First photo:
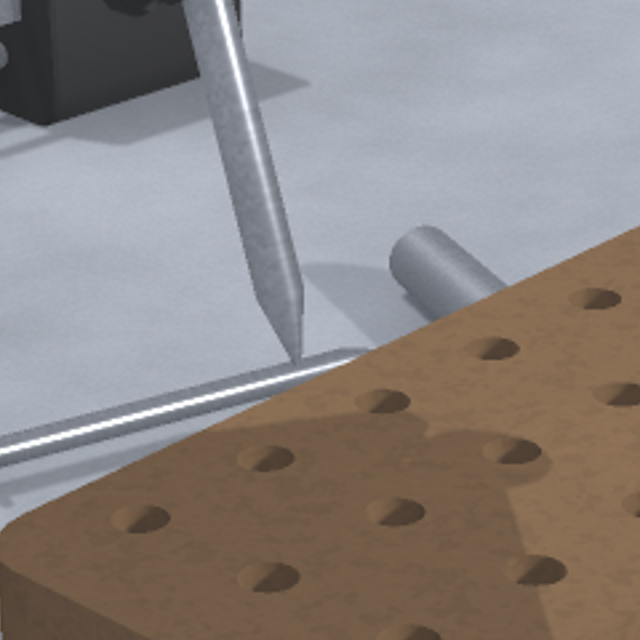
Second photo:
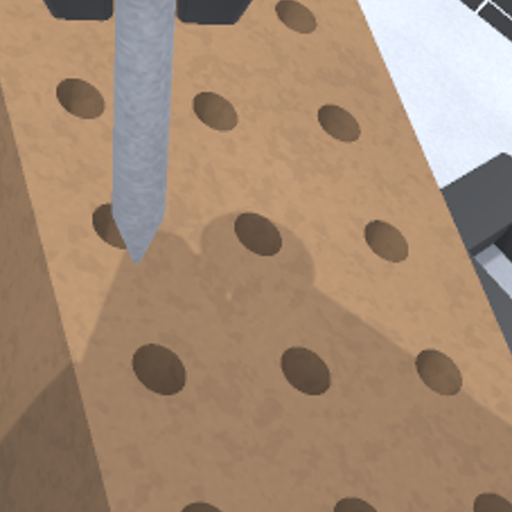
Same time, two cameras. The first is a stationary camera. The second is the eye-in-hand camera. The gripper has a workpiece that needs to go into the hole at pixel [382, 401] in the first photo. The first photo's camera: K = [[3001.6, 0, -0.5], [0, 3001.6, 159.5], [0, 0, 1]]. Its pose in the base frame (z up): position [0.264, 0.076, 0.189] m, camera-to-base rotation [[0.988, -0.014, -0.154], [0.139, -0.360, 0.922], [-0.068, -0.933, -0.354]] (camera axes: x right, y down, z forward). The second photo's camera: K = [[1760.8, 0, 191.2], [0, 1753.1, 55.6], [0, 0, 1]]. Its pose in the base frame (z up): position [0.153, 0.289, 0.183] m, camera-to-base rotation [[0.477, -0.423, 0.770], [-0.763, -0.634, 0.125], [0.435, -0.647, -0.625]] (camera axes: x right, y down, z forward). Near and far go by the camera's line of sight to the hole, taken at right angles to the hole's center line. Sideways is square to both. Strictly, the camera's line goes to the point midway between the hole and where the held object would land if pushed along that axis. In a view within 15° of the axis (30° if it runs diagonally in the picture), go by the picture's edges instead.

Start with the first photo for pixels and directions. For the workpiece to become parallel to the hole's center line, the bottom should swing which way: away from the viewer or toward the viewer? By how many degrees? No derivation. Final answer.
away, 20 deg
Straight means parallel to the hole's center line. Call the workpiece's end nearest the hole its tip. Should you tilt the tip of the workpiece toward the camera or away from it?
away
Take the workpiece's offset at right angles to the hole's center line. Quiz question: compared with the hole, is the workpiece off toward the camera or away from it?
Toward it
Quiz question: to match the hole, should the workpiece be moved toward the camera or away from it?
Away from it
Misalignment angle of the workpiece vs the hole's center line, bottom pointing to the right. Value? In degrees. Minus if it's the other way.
12
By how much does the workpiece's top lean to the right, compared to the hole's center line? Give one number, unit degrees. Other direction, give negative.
-12
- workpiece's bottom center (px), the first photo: (298, 365)
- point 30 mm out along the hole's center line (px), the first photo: (373, 59)
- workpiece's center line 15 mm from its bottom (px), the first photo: (253, 186)
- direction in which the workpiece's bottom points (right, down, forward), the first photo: [0.24, 0.97, -0.01]
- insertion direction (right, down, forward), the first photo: [0.07, 0.93, 0.35]
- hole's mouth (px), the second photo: (117, 226)
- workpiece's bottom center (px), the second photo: (136, 260)
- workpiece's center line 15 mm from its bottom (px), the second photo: (141, 131)
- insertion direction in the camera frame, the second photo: [-0.44, 0.65, 0.63]
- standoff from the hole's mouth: 5.1 mm
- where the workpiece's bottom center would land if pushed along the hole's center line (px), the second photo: (110, 297)
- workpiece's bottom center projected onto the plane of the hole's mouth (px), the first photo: (300, 421)
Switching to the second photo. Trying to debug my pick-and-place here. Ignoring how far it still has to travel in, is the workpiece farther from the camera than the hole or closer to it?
Closer
